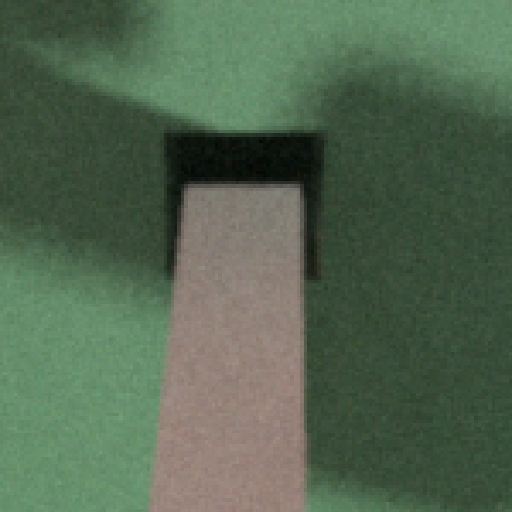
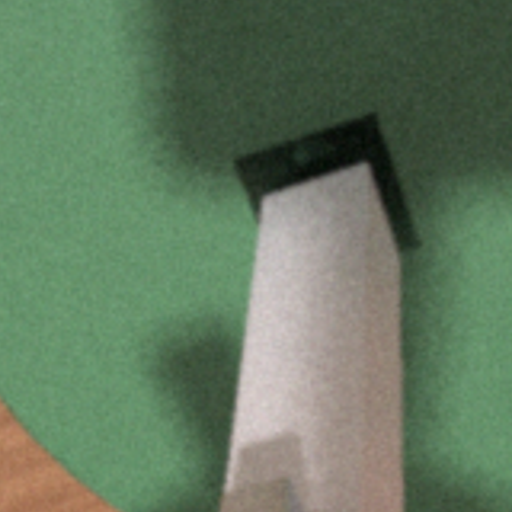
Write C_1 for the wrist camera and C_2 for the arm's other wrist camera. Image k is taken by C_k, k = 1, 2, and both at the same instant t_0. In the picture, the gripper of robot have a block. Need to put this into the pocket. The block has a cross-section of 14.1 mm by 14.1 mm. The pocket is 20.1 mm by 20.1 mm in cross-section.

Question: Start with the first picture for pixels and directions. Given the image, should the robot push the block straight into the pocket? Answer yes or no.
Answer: Yes. It's lined up and straight, so push it straight in.

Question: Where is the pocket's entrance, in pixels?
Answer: [243, 207]

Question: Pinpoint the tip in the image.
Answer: [242, 239]

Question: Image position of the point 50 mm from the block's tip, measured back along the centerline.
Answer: [232, 452]

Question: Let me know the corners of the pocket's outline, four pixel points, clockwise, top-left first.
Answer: [164, 131], [325, 131], [318, 280], [166, 279]

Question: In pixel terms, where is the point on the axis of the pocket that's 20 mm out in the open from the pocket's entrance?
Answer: [241, 277]

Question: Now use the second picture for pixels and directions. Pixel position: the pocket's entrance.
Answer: [327, 203]

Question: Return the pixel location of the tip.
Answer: [332, 227]

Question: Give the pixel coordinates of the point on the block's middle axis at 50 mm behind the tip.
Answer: [320, 440]

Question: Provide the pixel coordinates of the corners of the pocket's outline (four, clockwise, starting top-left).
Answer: [232, 159], [376, 110], [420, 246], [283, 289]

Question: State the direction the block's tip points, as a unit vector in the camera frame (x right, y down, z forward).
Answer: [0.08, -0.67, 0.74]

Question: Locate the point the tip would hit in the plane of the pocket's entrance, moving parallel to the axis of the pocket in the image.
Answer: [334, 202]

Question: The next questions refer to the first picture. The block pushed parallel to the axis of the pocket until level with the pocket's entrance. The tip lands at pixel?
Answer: [243, 214]
